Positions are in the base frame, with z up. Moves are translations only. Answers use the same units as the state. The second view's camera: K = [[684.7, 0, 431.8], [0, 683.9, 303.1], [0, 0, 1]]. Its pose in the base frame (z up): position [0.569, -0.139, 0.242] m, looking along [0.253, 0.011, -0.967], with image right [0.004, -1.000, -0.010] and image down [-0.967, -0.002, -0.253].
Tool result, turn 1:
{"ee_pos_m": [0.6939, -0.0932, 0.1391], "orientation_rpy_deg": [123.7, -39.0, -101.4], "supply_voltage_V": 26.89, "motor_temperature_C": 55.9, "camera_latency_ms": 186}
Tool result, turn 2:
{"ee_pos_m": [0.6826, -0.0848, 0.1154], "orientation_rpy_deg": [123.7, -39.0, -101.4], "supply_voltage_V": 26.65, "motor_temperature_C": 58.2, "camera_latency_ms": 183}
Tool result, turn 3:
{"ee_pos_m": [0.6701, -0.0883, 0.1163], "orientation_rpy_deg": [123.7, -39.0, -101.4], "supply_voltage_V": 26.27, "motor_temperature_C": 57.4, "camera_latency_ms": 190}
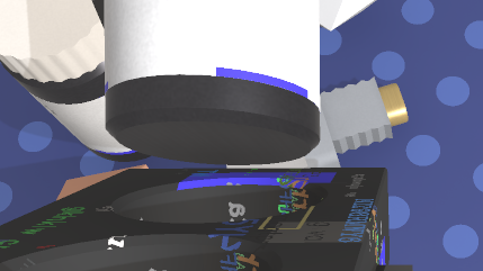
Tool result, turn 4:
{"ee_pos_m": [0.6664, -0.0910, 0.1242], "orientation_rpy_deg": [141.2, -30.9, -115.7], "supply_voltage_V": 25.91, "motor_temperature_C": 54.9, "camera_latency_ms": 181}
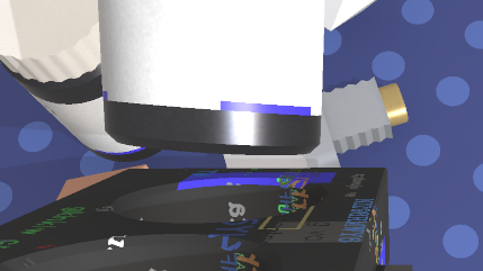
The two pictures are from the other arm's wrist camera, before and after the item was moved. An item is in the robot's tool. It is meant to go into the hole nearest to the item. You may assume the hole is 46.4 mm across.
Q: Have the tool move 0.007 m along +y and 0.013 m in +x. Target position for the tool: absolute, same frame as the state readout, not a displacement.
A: [0.6794, -0.0840, 0.1242]
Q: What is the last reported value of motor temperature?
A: 54.9 C
